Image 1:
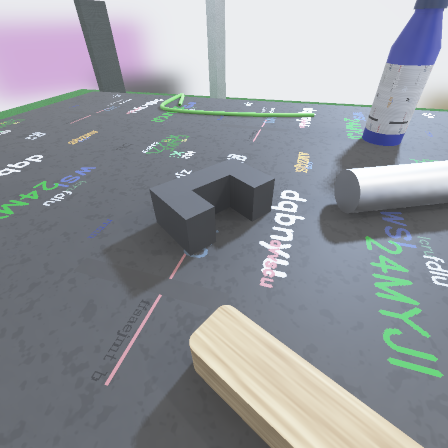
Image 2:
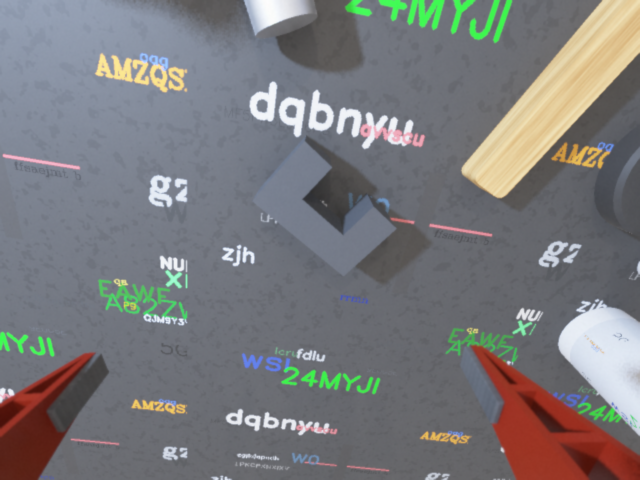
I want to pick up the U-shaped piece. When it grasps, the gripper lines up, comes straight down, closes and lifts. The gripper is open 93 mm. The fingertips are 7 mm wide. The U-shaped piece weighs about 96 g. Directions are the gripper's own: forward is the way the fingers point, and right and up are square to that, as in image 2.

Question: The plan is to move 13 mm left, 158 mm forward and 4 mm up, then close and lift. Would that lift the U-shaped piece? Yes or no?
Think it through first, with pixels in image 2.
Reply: Open fingertips: (221, 187) and (351, 184)
Their height above the table: 11 mm
Way in: clear.
The fingers overlap it by 22 mm from their tips.
Width at the pads: 40 mm
Once gripped, the pads press on it about 20° from head-on.
Weight: about 96 g
Center of mass: (321, 211), 29 mm horizontally from the middle of where it's gripped
The pads can hold that.
Answer: Yes

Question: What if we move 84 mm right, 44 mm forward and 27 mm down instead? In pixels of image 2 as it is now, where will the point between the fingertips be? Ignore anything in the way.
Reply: (496, 324)
